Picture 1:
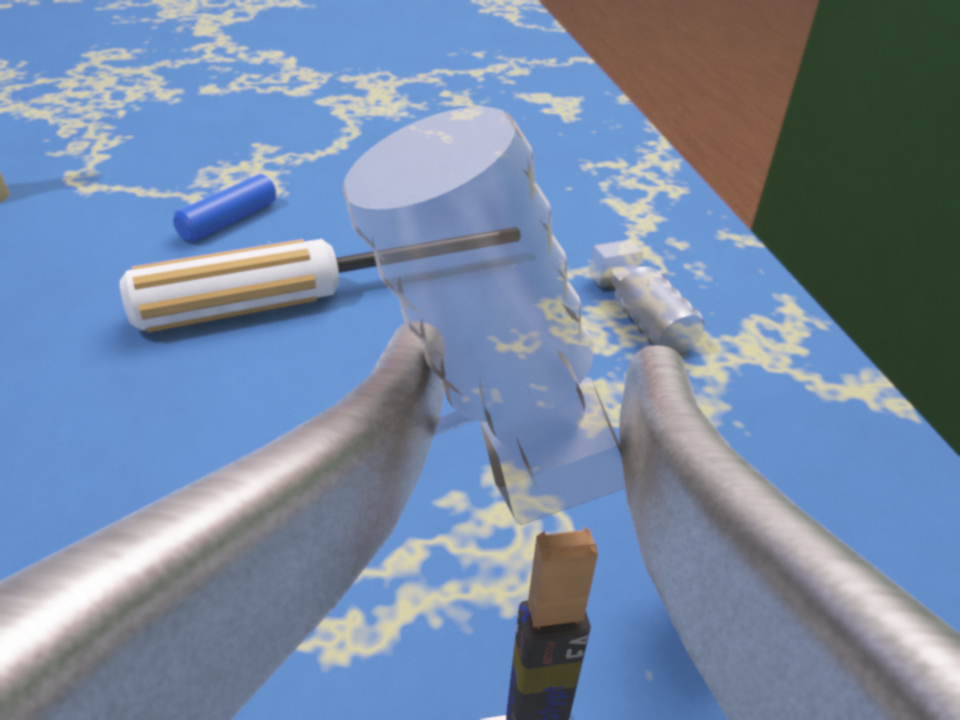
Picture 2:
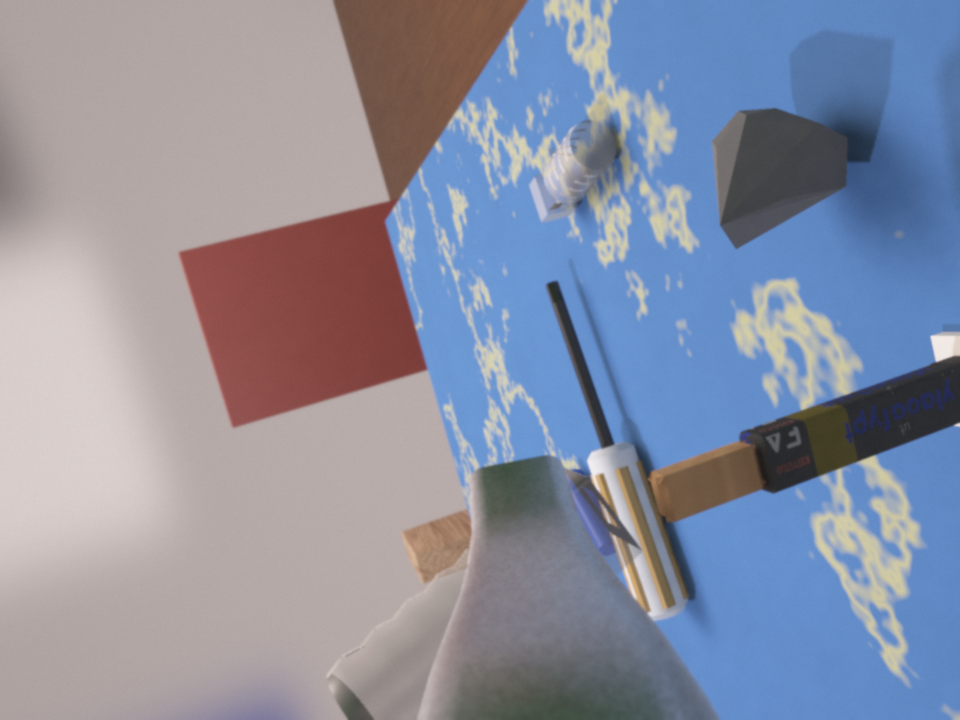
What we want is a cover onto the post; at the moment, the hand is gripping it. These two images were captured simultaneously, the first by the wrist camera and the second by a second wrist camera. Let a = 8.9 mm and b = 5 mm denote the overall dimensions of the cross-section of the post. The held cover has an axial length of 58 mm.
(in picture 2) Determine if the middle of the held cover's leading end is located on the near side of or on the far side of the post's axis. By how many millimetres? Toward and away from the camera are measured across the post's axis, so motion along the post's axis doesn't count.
far side, 6 mm
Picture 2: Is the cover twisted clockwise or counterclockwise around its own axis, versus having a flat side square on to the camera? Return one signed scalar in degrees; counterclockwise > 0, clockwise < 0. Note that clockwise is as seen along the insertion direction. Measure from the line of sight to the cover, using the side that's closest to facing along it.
-24
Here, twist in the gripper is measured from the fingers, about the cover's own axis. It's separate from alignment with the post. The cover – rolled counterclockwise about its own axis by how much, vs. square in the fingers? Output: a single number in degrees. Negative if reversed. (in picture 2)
18
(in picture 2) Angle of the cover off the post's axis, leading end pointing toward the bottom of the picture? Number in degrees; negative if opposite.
-20
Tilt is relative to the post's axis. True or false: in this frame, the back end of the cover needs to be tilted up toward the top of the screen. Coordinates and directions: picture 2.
True
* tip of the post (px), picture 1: [567, 540]
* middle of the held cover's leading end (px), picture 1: [562, 470]
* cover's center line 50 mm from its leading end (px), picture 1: [452, 213]
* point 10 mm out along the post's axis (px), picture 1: [575, 498]
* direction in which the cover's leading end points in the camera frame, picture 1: [0.32, 0.68, 0.66]
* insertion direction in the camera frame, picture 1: [-0.03, 0.77, 0.63]
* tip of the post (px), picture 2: [657, 498]
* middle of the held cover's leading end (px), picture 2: [600, 507]
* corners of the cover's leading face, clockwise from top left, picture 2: [559, 464], [588, 476], [644, 553], [611, 534]
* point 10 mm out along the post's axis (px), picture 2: [609, 516]
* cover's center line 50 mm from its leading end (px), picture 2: [395, 688]
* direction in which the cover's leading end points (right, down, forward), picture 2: [0.77, -0.61, 0.20]
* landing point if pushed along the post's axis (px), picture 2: [642, 492]
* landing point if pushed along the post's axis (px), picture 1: [557, 507]
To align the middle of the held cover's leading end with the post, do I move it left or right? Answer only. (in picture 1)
right
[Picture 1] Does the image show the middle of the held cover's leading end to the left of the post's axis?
yes
